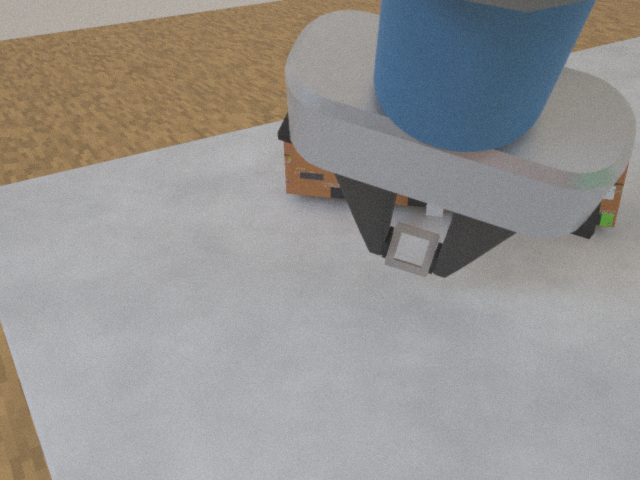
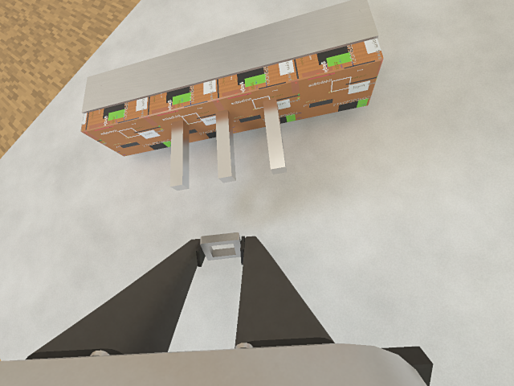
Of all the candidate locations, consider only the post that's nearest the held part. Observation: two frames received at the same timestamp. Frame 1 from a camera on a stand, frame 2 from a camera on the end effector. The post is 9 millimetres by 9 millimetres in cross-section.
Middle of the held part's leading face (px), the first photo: (411, 248)
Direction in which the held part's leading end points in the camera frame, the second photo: [-0.10, -0.77, 0.64]
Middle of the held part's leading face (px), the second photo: (222, 243)
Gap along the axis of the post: 0.0396 m
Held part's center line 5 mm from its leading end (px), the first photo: (411, 250)
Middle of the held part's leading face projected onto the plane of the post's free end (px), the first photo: (422, 213)
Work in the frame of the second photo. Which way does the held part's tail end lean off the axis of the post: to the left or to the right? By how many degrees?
Left, 1°
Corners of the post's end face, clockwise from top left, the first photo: (427, 200), (443, 202), (442, 216), (426, 215)
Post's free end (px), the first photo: (434, 208)
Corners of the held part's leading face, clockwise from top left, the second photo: (200, 235), (238, 231), (242, 249), (208, 253)
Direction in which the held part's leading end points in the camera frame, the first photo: [0.17, -0.16, 0.97]
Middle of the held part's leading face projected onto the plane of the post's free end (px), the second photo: (220, 182)
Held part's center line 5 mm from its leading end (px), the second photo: (222, 250)
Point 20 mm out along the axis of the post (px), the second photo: (228, 209)
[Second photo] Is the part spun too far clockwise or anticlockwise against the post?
clockwise
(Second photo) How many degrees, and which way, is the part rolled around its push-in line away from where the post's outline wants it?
13° clockwise.
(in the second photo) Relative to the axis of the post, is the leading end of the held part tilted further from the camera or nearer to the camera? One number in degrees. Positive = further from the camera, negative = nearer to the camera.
+22
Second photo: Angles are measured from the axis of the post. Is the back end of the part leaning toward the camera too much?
Yes
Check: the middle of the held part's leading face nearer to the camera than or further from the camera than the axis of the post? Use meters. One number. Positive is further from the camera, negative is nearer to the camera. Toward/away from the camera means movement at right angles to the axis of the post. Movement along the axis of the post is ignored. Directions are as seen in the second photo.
+0.0054
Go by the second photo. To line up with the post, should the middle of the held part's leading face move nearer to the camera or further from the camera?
Nearer
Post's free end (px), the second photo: (227, 179)
